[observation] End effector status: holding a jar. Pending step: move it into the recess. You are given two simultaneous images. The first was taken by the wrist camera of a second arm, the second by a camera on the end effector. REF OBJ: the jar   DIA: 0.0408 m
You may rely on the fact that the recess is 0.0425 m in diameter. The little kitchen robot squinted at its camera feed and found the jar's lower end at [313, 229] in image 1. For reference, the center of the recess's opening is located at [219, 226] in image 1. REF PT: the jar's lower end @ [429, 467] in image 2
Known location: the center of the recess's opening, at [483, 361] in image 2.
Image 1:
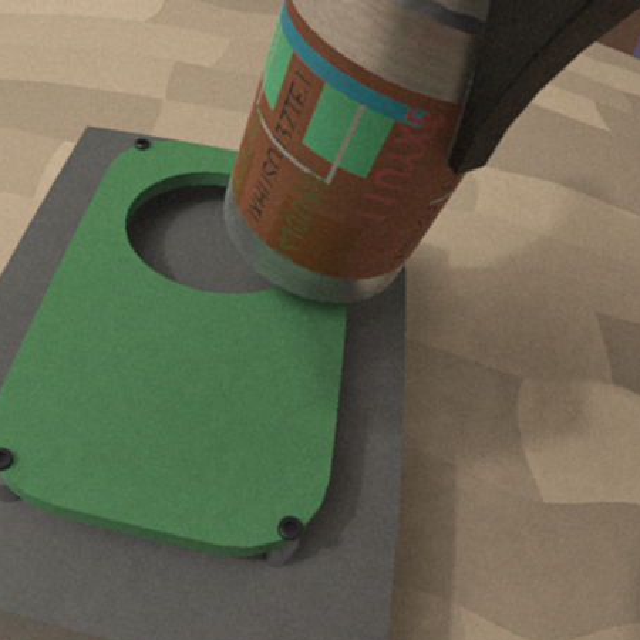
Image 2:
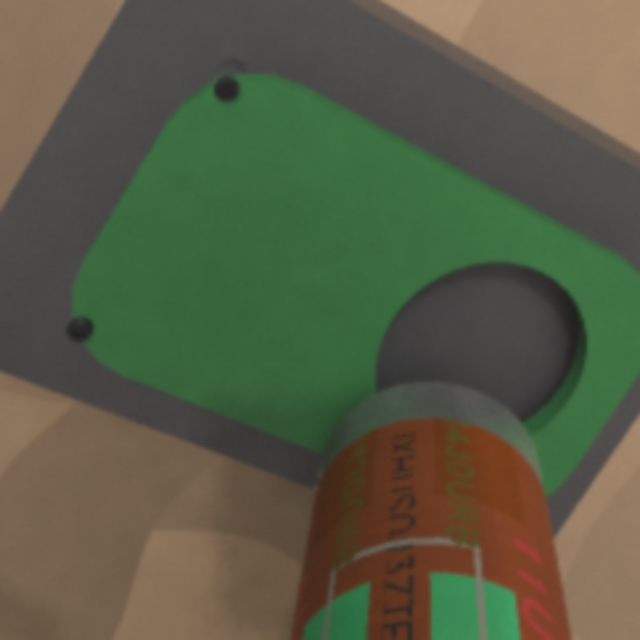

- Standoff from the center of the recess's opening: 6 mm
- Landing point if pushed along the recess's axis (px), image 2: [424, 443]
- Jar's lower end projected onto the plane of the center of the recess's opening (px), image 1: [308, 249]

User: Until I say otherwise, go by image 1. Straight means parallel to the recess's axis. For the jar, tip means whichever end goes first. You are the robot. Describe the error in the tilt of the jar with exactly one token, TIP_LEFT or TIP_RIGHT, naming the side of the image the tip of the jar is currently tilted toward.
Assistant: TIP_LEFT

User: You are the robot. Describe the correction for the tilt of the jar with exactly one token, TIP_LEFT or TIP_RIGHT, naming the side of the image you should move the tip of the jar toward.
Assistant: TIP_RIGHT

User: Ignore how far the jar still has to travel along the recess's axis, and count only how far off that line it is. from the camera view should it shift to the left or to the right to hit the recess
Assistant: to the left
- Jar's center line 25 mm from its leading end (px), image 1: [351, 149]

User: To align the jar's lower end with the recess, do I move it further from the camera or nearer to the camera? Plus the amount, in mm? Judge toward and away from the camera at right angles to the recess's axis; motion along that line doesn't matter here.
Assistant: 1 mm further
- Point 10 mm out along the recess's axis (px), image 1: [224, 191]

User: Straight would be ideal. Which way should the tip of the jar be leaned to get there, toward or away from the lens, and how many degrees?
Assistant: Toward the lens, 9°

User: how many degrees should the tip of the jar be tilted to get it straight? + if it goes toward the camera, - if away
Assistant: +9°
